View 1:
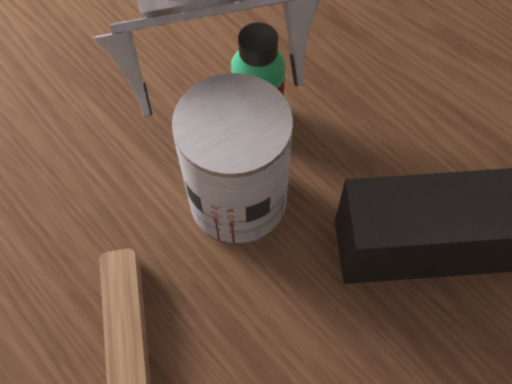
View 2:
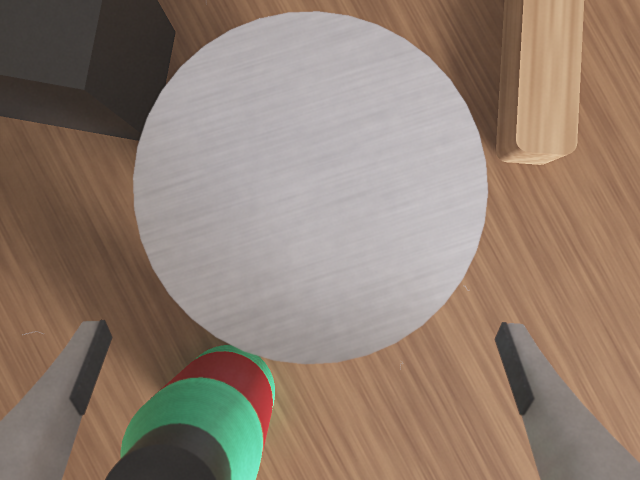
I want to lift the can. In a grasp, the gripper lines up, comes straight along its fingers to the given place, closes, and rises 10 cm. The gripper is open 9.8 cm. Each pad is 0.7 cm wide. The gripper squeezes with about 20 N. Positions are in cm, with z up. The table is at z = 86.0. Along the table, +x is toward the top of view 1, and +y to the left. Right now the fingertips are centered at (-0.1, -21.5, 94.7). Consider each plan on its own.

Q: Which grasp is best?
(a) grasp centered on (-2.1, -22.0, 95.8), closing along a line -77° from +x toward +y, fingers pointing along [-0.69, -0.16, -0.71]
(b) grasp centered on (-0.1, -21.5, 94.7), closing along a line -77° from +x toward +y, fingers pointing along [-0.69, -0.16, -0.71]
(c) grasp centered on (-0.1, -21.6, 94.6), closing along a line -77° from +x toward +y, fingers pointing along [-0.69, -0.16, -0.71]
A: (a)

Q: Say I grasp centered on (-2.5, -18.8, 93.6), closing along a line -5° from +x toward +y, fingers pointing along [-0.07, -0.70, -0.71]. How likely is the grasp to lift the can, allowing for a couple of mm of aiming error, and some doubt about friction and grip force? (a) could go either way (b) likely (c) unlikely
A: c

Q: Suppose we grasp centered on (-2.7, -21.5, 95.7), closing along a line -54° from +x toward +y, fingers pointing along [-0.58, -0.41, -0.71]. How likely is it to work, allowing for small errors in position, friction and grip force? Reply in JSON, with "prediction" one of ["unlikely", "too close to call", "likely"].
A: {"prediction": "likely"}

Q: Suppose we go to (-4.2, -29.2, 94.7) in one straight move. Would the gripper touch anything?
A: Yes.

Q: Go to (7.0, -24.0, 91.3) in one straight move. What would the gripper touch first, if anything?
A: Nothing

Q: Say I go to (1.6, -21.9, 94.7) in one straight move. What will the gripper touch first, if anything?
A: Nothing
